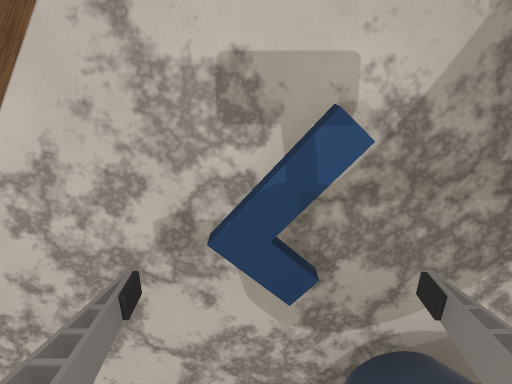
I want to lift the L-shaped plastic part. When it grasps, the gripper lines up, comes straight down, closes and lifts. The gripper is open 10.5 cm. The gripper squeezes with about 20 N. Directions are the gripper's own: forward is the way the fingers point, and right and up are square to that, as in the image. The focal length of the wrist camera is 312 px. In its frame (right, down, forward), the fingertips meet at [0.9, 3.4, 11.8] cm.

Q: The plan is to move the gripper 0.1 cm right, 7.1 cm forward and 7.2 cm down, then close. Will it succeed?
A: No.
